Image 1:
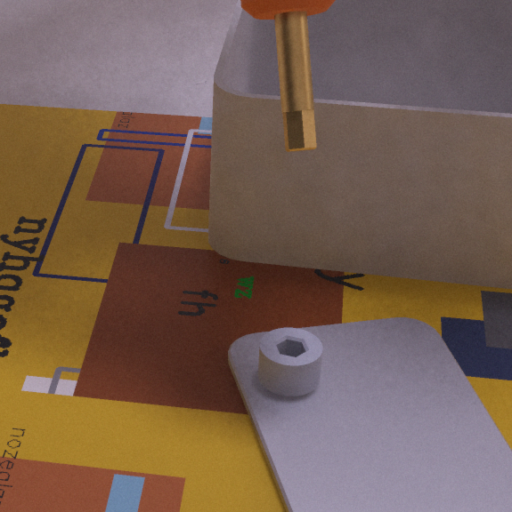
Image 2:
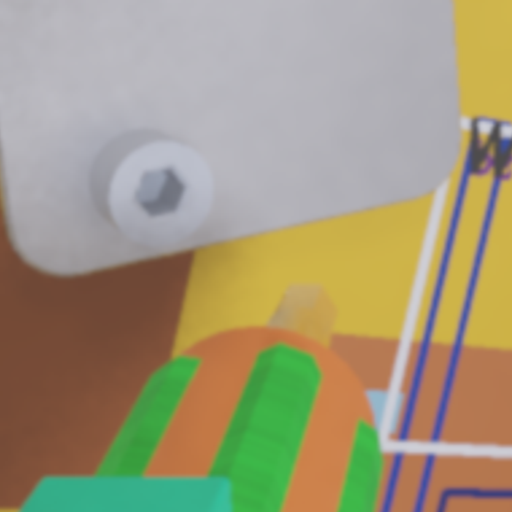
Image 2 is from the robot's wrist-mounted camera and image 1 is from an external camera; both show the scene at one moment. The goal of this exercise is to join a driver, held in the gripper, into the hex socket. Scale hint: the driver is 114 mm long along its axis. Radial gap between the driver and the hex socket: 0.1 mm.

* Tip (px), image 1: [301, 150]
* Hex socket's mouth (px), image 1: [291, 346]
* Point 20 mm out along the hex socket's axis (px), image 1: [295, 288]
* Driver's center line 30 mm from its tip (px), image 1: [291, 33]
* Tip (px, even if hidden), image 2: [307, 309]
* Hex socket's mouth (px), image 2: [162, 194]
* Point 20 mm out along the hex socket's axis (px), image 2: [207, 223]
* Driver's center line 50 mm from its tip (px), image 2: [243, 484]
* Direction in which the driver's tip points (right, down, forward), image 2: [0.00, -0.26, 0.97]
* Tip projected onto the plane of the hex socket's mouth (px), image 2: [147, 201]
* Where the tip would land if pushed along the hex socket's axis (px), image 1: [286, 341]
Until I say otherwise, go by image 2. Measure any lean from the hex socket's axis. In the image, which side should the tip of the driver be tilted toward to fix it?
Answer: Left
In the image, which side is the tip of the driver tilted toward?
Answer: Right
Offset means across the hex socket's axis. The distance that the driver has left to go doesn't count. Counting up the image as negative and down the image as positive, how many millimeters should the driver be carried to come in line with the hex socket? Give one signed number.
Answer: -0.8 mm
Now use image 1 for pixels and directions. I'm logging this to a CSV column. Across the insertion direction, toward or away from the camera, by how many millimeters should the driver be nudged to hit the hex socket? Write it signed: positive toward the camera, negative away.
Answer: 2.2
